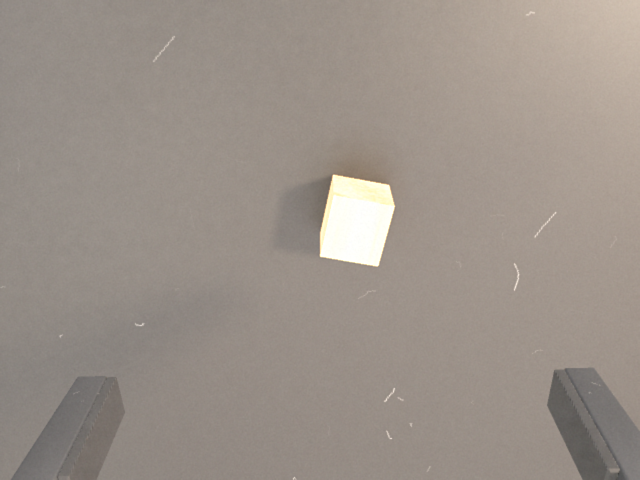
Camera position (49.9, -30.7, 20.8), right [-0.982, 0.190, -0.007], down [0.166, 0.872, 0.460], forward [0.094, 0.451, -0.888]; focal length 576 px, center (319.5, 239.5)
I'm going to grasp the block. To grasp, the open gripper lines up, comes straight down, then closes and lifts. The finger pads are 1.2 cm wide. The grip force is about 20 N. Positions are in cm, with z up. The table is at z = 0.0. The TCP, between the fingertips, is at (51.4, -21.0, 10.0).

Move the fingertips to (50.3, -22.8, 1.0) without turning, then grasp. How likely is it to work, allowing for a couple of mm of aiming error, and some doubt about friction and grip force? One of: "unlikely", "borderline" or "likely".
borderline
